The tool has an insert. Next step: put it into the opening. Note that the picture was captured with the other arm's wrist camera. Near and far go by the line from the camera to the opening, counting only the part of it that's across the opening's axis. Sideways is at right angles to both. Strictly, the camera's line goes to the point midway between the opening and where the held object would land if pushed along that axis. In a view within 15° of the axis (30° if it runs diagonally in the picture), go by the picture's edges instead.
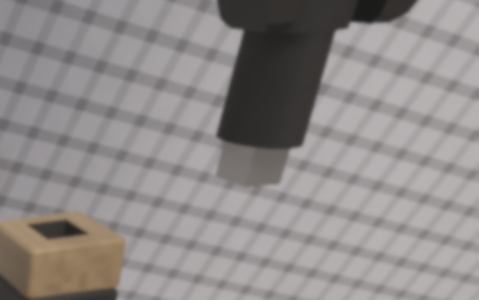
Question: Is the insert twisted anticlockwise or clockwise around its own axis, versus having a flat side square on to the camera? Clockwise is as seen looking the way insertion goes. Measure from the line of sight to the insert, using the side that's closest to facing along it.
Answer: anticlockwise
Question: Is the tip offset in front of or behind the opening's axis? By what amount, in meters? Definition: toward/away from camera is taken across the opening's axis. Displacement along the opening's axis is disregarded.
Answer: behind, 0.017 m
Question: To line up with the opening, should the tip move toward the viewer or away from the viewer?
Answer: toward
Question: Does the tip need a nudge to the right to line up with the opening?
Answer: no
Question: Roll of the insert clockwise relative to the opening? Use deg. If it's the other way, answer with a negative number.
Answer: 0
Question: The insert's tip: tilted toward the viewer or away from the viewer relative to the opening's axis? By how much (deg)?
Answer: toward, 1°
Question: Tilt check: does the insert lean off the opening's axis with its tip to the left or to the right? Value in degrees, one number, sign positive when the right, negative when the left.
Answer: -3
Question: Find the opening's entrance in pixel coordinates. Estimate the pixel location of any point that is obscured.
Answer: [57, 229]
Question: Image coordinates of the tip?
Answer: [246, 180]
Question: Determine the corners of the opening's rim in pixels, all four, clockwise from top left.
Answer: [25, 224], [66, 219], [90, 234], [47, 239]
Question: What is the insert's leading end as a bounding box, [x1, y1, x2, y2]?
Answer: [215, 173, 279, 187]
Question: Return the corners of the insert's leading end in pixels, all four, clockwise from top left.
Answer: [215, 176], [248, 173], [279, 184], [244, 187]
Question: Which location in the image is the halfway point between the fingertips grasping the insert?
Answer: [307, 25]
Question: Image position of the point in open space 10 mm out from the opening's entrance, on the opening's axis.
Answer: [65, 150]
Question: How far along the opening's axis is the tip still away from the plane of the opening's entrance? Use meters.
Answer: 0.002 m
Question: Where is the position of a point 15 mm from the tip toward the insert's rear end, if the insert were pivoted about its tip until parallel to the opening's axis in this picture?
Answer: [273, 58]
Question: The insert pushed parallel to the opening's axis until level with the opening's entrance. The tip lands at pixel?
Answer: [243, 193]
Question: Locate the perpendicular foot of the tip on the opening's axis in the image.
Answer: [58, 216]
